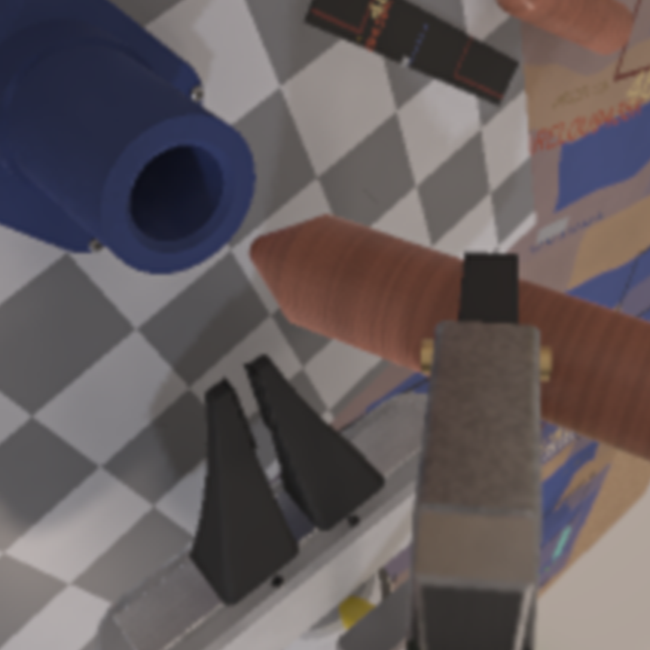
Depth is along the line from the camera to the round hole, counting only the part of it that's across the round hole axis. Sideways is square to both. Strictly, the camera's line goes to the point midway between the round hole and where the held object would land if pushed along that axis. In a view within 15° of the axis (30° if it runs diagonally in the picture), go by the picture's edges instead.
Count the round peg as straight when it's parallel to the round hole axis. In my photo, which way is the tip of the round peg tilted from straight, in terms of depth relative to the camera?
Toward the camera

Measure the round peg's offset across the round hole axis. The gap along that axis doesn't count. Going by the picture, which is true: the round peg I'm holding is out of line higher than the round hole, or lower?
higher

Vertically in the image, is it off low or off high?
High

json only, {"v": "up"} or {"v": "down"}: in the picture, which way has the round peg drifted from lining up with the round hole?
{"v": "up"}

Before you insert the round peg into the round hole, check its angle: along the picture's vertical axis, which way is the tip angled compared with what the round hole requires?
Down
